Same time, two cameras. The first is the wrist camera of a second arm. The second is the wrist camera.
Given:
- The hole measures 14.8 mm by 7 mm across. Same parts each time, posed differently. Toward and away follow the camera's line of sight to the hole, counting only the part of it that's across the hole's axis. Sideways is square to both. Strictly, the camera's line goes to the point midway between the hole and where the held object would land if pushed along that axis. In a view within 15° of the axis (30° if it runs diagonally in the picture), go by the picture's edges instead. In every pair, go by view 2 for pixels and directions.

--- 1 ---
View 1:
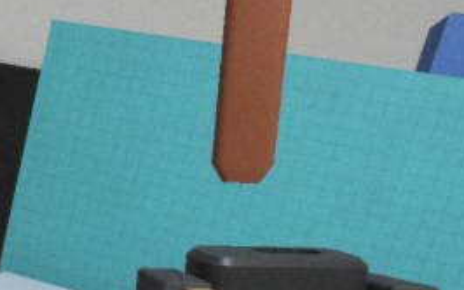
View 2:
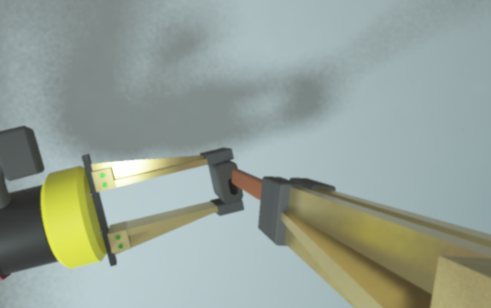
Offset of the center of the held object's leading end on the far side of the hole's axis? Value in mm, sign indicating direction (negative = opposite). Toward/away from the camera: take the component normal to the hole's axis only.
-8.8
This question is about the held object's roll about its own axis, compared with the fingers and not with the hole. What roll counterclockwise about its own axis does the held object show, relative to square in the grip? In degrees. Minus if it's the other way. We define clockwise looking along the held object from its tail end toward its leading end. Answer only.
0
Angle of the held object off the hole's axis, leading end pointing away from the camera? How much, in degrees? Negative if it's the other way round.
0
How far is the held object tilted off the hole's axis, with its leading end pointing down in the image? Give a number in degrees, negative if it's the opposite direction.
0
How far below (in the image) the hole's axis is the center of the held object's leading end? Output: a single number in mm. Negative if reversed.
-7.9

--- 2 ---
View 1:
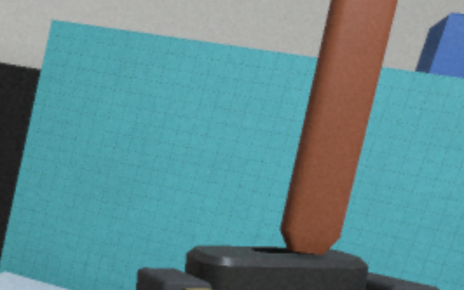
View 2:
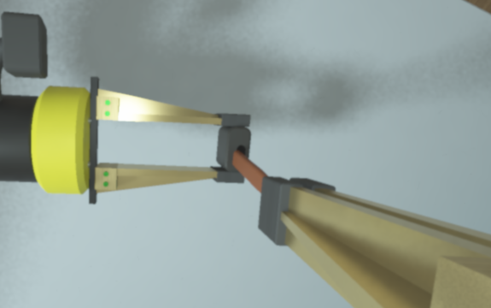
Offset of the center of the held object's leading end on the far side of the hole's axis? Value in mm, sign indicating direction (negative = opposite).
-3.3
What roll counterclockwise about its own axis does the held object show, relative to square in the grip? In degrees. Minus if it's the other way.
0
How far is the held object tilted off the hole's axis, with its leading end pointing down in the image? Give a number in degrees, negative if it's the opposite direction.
-6
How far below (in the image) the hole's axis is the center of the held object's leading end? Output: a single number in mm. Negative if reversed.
3.5

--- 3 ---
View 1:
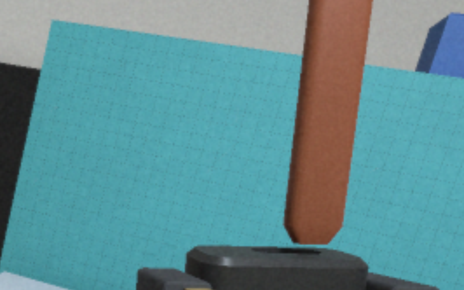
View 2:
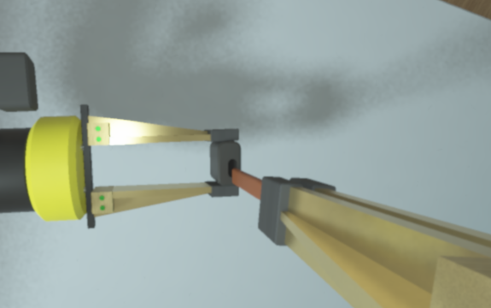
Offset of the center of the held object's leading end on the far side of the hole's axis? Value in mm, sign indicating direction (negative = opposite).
3.2
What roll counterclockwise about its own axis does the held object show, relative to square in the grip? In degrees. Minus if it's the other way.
5
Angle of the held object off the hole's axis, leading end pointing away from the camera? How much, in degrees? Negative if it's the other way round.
0
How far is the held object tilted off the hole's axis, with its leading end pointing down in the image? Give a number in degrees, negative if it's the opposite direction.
0
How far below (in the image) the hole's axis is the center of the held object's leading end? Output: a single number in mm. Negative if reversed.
4.5

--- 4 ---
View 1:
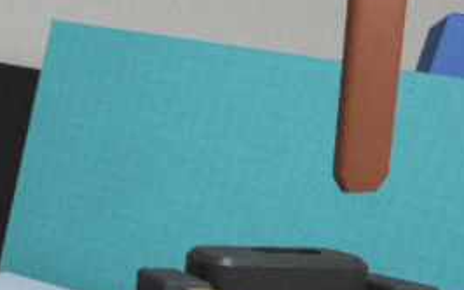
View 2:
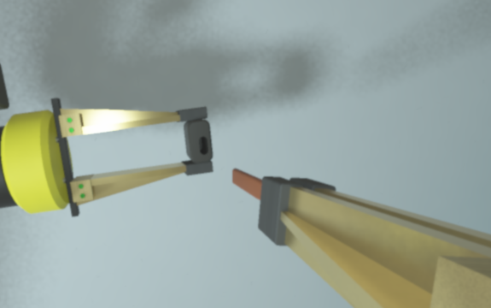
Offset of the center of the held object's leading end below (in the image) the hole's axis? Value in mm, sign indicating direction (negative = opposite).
22.3
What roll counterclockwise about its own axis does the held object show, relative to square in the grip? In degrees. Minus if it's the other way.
4
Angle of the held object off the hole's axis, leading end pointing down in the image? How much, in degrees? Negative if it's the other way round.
2
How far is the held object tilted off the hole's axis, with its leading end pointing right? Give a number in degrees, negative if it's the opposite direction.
0
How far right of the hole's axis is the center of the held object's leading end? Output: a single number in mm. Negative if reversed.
22.5

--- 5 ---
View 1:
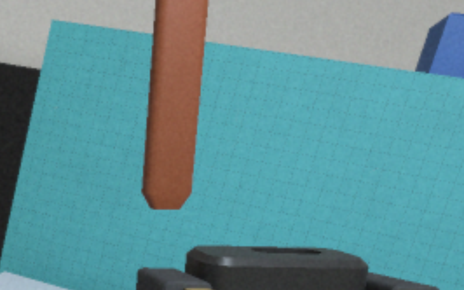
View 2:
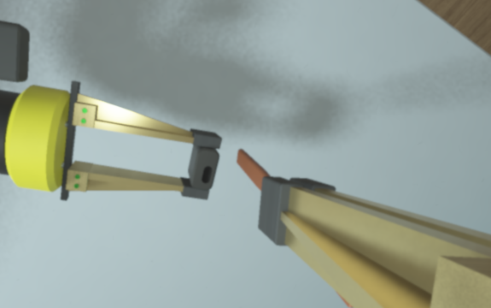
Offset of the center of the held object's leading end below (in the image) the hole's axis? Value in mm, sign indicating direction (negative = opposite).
-18.1
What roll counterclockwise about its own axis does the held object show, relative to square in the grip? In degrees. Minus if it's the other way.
0
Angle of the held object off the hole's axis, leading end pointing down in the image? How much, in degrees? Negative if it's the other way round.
0
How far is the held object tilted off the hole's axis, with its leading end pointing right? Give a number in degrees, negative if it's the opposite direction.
0
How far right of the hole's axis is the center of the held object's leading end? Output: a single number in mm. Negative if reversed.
22.9

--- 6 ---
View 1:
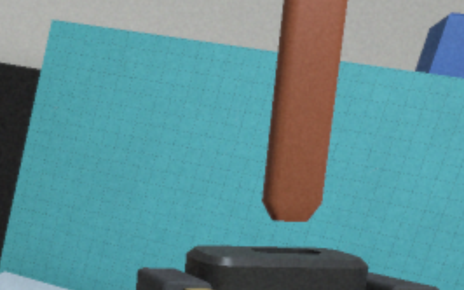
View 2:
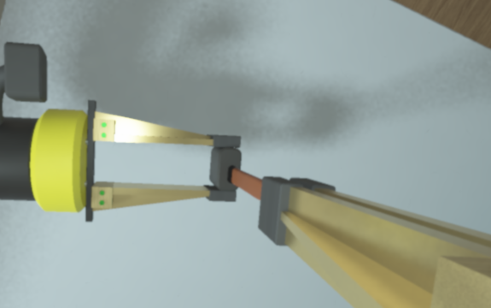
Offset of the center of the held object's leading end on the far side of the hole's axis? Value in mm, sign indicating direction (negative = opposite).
0.0
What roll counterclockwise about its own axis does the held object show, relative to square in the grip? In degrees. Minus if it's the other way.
0
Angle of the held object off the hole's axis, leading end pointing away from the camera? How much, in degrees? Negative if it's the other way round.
0
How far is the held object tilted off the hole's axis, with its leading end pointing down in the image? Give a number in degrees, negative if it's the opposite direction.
0
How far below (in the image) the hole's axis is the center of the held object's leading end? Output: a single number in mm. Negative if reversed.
0.0
